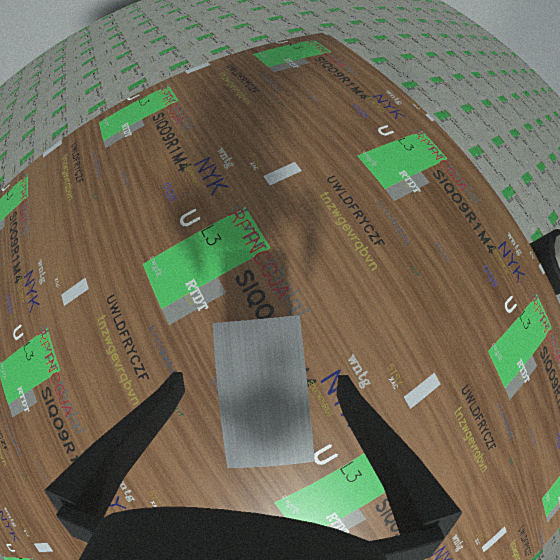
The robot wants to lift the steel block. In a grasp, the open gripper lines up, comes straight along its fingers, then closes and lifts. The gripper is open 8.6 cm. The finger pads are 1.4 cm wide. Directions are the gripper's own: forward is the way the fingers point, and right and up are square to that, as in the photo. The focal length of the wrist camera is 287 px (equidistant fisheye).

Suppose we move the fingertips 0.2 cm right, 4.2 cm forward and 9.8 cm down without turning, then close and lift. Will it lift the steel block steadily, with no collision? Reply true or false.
false

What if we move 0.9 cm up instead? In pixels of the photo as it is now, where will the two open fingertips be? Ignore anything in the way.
(182, 369) and (338, 372)

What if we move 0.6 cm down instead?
(185, 391) and (336, 395)

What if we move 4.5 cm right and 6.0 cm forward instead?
(266, 344) and (379, 343)

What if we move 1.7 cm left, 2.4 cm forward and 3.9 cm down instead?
(177, 410) and (300, 416)

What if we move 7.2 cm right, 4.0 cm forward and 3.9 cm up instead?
(308, 300) and (428, 299)

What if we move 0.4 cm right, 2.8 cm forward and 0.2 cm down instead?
(203, 364) and (335, 366)

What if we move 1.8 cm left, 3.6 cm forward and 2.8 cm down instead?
(179, 388) and (298, 393)

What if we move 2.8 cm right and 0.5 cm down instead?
(232, 392) and (382, 389)
